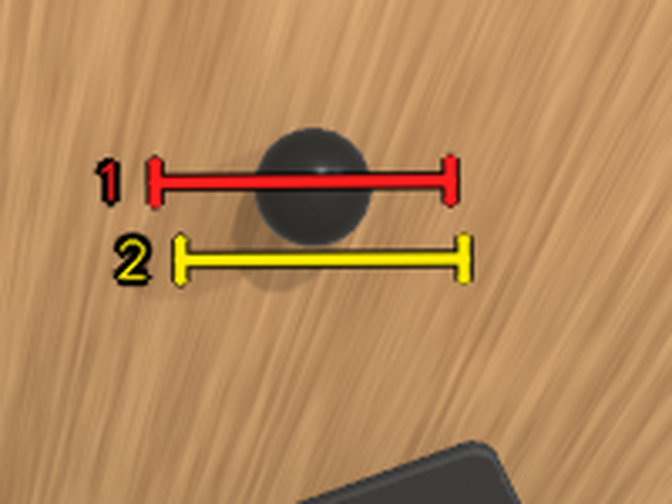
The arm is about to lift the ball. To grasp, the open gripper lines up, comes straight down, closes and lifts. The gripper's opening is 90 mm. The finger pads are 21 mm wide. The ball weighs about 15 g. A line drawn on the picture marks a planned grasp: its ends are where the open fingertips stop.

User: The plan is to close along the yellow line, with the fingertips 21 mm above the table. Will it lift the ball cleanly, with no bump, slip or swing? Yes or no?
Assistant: No
